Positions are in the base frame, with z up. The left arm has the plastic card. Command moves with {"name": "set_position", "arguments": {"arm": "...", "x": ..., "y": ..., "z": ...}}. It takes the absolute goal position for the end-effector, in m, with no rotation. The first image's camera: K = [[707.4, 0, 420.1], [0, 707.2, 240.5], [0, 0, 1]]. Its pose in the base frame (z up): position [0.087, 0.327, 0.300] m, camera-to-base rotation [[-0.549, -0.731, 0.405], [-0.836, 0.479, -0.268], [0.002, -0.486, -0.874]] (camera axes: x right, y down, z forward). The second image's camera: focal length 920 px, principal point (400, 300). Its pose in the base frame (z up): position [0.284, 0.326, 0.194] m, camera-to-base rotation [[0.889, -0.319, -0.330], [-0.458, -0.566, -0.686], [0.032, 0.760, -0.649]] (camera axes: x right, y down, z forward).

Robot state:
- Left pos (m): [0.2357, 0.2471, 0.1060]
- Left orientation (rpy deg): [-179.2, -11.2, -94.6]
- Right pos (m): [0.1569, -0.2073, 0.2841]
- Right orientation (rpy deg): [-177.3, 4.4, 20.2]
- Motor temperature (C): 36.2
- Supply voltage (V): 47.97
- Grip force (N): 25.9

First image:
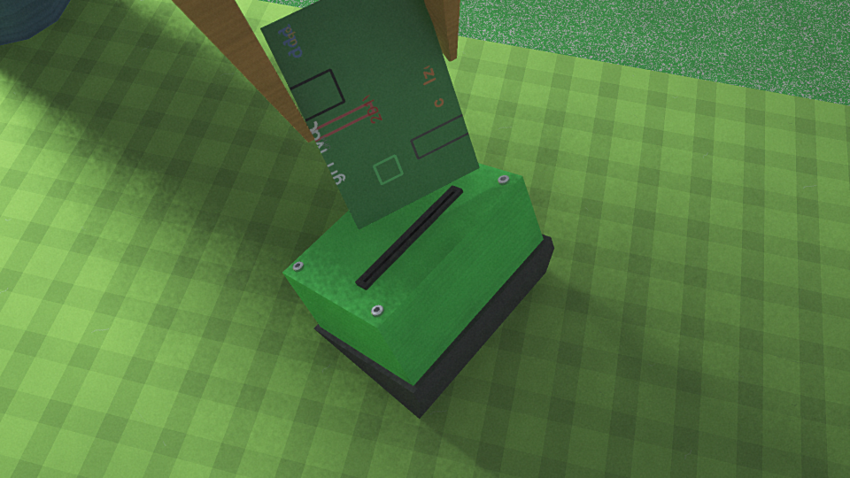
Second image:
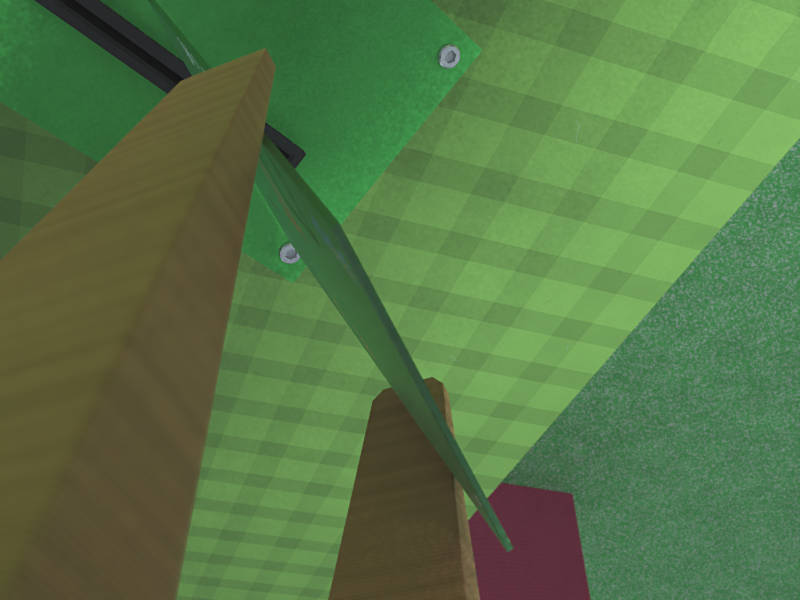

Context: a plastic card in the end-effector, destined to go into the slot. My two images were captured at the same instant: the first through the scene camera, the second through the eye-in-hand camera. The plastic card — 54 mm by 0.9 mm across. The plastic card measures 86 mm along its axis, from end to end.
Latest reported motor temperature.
36.2 C
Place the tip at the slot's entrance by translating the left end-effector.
{"name": "set_position", "arguments": {"arm": "left", "x": 0.2290, "y": 0.2559, "z": 0.0960}}
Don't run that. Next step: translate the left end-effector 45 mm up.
{"name": "set_position", "arguments": {"arm": "left", "x": 0.2357, "y": 0.2471, "z": 0.1510}}
